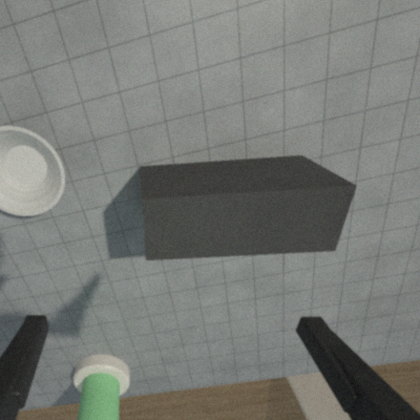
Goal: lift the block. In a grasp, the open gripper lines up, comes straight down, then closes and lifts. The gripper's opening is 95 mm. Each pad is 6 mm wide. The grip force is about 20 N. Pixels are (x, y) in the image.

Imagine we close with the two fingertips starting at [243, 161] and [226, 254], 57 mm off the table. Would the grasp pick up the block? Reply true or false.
true
